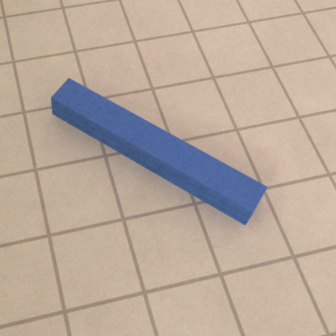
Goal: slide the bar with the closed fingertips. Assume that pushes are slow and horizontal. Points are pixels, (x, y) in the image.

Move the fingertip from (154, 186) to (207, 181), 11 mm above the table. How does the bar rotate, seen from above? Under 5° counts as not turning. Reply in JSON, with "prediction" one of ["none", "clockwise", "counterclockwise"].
{"prediction": "counterclockwise"}

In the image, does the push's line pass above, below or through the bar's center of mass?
Below it

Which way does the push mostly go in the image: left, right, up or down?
right
